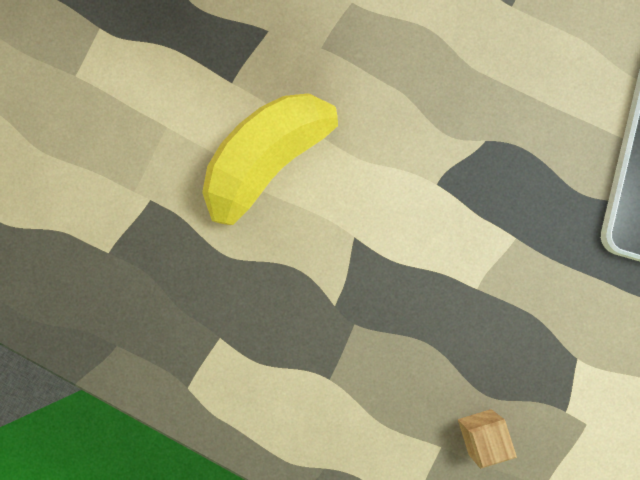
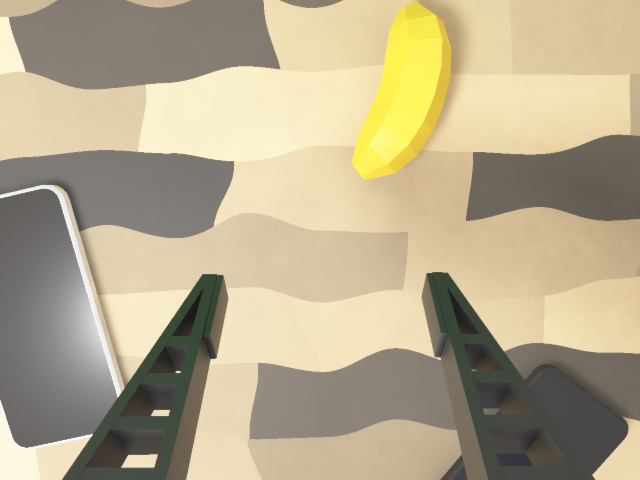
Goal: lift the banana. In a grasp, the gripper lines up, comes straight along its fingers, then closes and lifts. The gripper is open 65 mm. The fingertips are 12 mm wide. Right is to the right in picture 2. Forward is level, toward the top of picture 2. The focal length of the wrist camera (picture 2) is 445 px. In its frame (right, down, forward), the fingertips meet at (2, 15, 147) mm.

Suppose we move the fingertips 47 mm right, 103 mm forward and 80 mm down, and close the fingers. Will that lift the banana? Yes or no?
No
